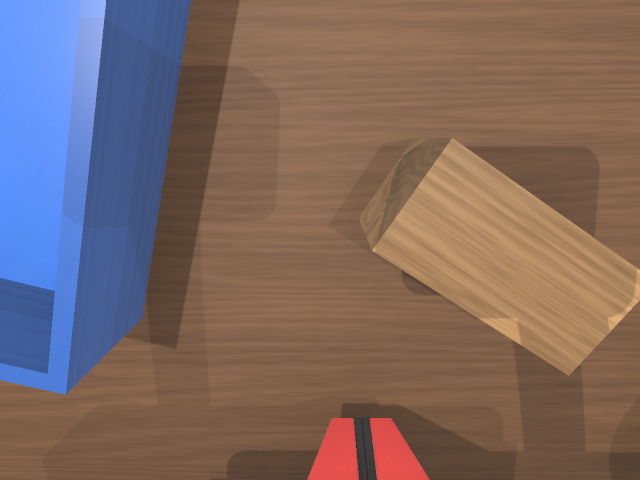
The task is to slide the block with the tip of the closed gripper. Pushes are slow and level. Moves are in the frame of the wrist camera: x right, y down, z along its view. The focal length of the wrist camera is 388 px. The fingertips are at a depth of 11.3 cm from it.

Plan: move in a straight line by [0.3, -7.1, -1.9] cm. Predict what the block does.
It slides, and turns clockwise by about 40° (seen from above).
